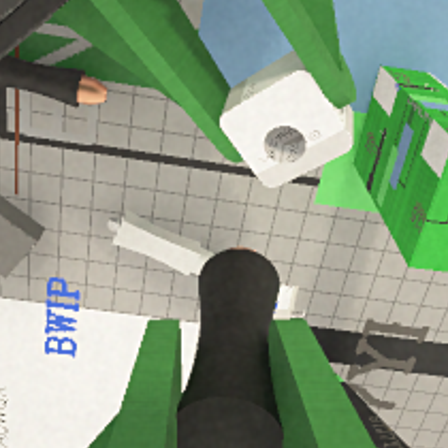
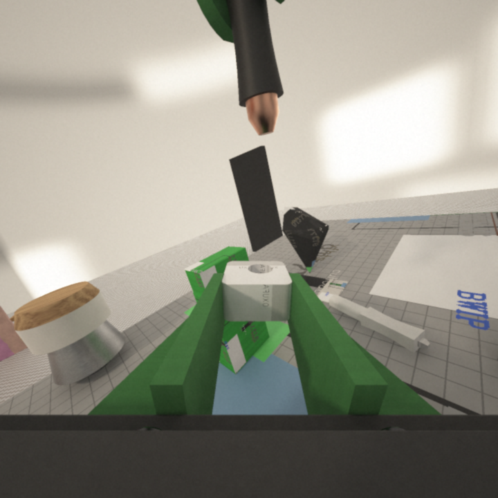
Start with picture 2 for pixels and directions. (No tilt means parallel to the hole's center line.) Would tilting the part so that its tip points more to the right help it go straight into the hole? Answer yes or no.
no

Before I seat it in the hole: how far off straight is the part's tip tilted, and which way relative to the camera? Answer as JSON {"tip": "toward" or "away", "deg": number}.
{"tip": "away", "deg": 8}

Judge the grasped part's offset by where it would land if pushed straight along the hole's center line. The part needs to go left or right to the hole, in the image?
Left

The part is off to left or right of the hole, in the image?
Right

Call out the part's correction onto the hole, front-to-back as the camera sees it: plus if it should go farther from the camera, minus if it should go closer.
+5.9 mm

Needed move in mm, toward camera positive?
-5.9 mm
